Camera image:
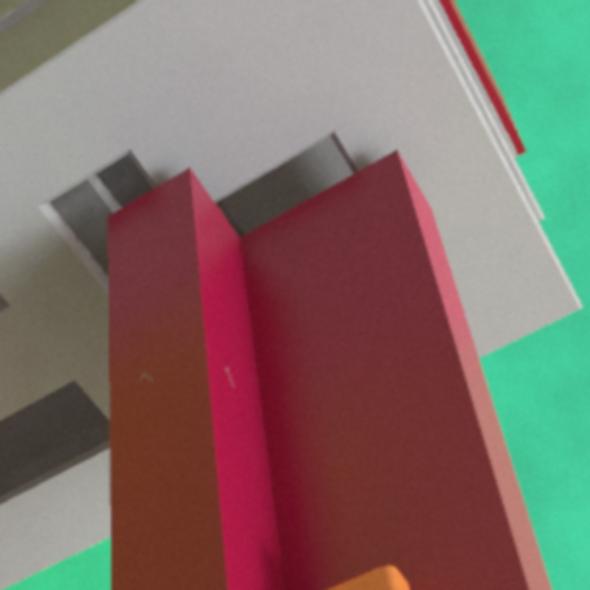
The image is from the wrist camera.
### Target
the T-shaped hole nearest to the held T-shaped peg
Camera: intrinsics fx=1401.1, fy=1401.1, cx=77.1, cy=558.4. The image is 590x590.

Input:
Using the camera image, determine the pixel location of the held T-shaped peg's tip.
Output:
(291, 242)
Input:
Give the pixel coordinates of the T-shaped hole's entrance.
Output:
(230, 237)
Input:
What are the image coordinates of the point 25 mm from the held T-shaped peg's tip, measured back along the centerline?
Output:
(309, 342)
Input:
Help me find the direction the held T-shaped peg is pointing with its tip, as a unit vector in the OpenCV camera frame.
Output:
[0.01, -0.71, 0.71]
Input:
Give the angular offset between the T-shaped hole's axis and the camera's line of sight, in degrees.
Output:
32 degrees
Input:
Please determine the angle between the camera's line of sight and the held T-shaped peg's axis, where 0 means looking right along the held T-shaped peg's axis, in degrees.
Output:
33 degrees
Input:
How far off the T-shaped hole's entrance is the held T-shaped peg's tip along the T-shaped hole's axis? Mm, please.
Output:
2.8 mm
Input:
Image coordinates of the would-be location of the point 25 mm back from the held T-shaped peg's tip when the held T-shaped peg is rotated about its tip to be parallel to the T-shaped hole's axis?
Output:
(309, 342)
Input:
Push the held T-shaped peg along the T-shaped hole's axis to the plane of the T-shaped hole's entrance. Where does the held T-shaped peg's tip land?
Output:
(289, 232)
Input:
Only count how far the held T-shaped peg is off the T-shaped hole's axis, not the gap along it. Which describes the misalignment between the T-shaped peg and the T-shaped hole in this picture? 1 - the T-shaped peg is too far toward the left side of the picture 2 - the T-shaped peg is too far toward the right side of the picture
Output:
2
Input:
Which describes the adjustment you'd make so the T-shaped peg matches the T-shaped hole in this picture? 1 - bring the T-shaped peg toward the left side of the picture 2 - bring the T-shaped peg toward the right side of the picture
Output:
1
